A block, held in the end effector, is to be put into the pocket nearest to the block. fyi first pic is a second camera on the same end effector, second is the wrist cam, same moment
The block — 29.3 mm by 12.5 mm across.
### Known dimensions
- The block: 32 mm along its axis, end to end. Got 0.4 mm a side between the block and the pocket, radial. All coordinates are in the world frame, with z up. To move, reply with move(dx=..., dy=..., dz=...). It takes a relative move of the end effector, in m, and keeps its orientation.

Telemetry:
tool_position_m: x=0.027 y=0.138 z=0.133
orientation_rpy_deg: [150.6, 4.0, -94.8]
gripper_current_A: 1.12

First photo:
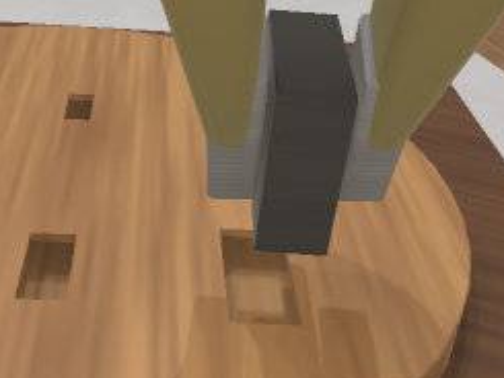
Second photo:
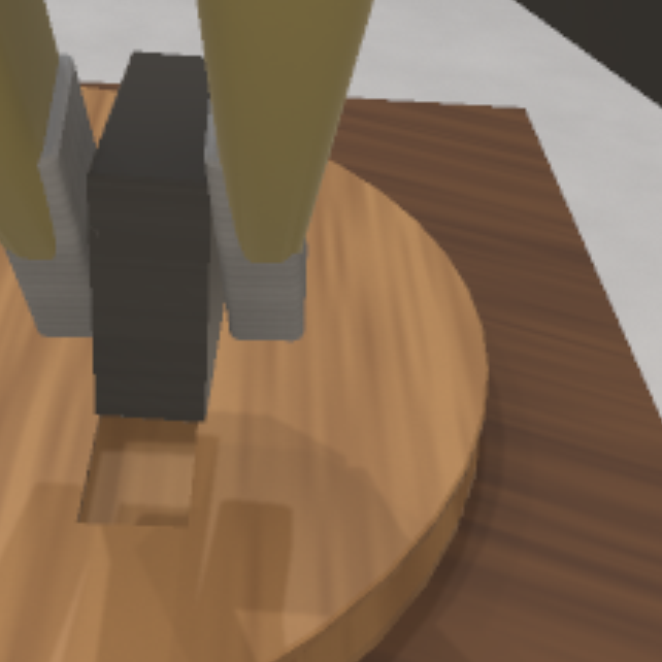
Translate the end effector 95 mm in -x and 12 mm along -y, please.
move(dx=-0.095, dy=-0.012, dz=0.000)
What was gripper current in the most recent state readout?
1.12 A
